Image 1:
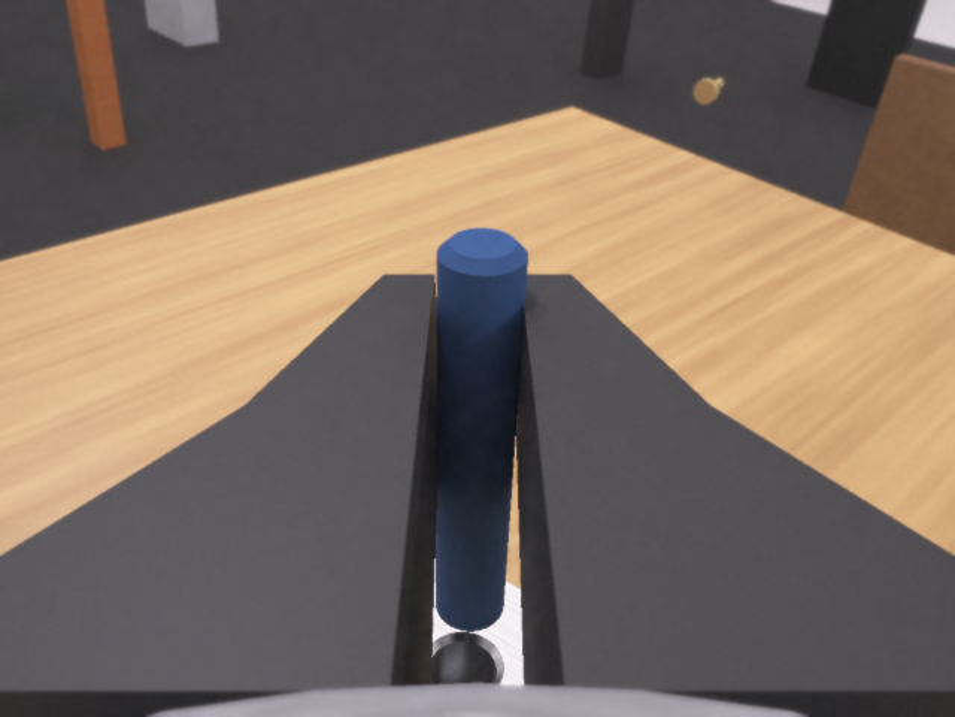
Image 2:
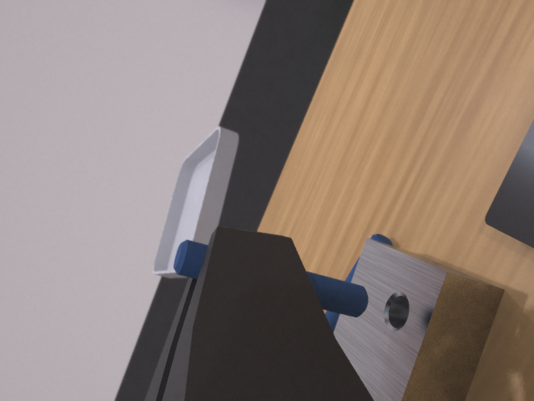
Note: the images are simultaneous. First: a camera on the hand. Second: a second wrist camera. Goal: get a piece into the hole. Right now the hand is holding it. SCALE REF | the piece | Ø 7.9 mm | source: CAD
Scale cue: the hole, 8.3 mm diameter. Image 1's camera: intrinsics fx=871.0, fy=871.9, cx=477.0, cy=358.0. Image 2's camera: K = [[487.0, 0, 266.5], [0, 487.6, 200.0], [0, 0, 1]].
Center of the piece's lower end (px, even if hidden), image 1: [469, 609]
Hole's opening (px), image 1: [463, 665]
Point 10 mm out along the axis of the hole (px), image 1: [469, 611]
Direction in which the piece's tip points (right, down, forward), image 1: [-0.03, 0.83, 0.56]
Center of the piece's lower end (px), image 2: [361, 302]
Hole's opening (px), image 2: [396, 311]
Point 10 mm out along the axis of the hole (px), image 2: [363, 302]
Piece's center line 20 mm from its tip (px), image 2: [288, 283]
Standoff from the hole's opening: 10.4 mm
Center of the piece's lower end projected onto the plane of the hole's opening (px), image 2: [396, 311]
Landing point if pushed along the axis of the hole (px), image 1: [463, 665]

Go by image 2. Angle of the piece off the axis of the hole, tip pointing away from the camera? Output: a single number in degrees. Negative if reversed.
-3

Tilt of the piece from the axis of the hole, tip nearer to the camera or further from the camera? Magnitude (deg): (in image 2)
3° nearer

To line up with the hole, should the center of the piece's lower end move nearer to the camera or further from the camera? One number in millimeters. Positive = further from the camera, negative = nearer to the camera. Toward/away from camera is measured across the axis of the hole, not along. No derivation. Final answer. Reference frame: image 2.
-0.1

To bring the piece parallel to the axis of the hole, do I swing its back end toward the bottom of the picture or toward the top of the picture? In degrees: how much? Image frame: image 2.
1° up

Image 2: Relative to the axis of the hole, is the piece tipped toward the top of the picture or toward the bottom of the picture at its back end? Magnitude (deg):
1° down
